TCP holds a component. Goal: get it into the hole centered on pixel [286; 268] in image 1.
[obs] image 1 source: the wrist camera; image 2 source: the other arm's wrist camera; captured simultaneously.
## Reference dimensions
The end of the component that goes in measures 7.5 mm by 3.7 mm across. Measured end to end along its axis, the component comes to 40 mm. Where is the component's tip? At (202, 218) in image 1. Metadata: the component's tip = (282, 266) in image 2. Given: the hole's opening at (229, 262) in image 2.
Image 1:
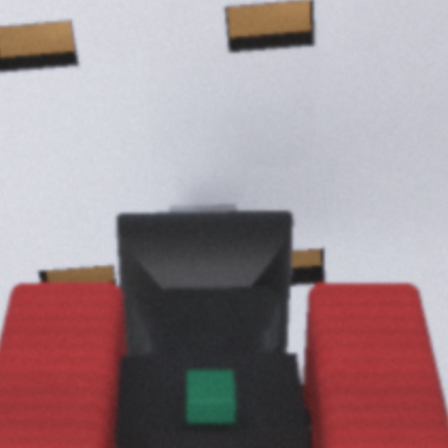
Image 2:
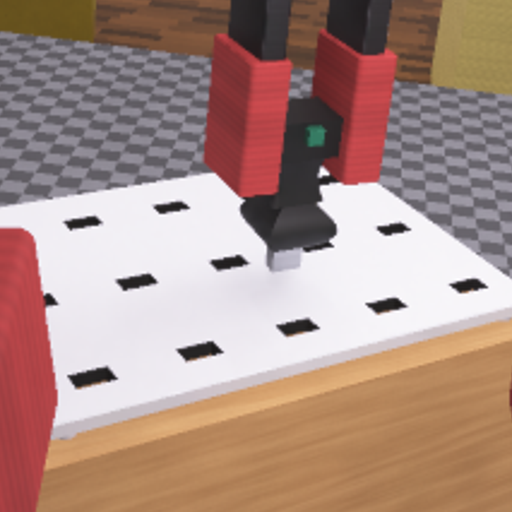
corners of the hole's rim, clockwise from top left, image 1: (248, 255), (322, 249), (323, 282), (251, 288)
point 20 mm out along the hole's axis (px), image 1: (299, 386)
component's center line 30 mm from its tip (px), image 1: (208, 403)
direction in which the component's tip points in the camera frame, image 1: [-0.03, -0.54, 0.84]
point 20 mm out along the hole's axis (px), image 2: (236, 187)
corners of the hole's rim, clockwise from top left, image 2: (208, 261), (239, 254), (249, 264), (218, 270)
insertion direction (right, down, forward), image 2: [-0.10, 0.91, 0.41]
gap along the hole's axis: 2 mm
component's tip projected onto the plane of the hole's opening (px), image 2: (281, 274)
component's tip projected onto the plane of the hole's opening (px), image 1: (202, 207)
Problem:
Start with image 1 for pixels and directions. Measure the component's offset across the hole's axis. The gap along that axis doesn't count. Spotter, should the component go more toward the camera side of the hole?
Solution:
No
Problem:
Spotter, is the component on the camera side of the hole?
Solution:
Yes
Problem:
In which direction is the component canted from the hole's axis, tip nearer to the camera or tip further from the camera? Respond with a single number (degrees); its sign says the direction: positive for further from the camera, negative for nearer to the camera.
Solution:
+1.1
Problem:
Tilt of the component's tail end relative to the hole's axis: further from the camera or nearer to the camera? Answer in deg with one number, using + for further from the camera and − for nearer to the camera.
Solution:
-1.1
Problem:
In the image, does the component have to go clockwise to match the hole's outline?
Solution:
No.
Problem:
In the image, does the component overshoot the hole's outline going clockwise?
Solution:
Yes.
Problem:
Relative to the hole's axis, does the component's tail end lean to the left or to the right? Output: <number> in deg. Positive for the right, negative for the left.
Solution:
+0.9
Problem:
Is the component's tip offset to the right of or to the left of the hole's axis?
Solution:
left
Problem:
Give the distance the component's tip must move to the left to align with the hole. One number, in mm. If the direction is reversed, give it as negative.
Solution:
-9
